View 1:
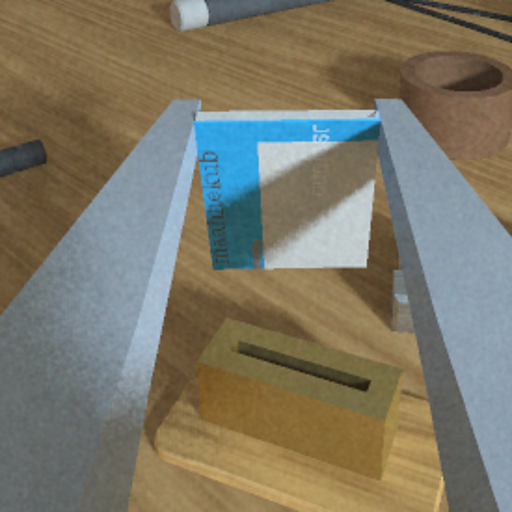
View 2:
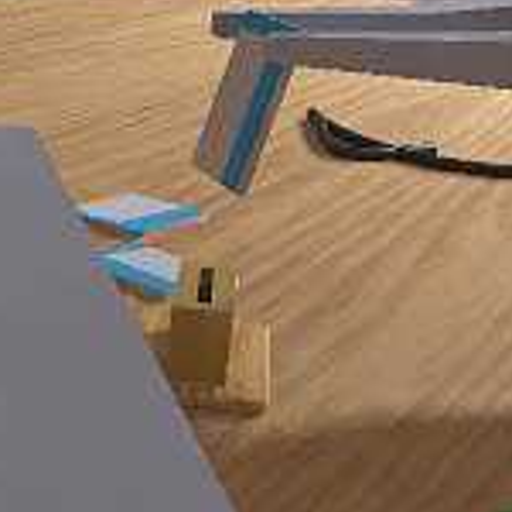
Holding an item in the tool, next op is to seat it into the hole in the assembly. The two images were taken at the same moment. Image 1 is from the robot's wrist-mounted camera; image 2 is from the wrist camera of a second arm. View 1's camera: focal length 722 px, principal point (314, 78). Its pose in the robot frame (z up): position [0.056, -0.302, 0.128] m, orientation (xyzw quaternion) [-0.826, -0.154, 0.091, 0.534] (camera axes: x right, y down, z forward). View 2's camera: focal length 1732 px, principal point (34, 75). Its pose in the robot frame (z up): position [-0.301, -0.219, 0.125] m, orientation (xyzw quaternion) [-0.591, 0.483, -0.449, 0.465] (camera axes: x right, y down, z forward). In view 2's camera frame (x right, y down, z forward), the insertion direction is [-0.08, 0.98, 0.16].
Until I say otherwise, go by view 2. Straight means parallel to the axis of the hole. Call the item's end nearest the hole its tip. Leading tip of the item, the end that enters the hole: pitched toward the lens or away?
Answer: Toward the lens
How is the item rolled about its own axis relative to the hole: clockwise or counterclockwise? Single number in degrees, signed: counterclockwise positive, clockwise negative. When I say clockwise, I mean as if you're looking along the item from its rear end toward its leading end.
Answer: 23
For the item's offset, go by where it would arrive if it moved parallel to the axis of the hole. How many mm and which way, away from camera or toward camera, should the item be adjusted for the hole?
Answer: 1.7 mm away from the camera.
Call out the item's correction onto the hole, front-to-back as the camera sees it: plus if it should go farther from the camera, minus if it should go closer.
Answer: +1.7 mm
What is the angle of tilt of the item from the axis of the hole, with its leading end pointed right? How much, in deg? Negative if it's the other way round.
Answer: -15
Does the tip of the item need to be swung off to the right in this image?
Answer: Yes.
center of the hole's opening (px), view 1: (299, 365)
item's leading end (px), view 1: (289, 263)
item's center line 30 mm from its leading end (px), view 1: (287, 126)
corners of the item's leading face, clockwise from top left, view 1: (214, 259), (365, 256), (366, 267), (213, 270)
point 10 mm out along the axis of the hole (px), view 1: (299, 319)
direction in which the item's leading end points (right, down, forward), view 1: [-0.01, 0.76, 0.64]
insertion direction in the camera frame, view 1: [-0.01, 0.91, 0.41]
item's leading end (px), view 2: (216, 180)
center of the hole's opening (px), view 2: (205, 285)
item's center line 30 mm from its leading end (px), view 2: (272, 30)
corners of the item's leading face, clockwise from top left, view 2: (189, 163), (199, 166), (244, 198), (234, 194)
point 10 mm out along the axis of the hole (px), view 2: (210, 234)
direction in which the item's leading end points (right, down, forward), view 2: [-0.34, 0.93, 0.10]
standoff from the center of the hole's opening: 20.9 mm
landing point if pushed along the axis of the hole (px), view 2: (205, 287)
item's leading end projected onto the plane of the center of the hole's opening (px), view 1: (290, 362)
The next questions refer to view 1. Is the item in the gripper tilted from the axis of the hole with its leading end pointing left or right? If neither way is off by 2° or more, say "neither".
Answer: neither
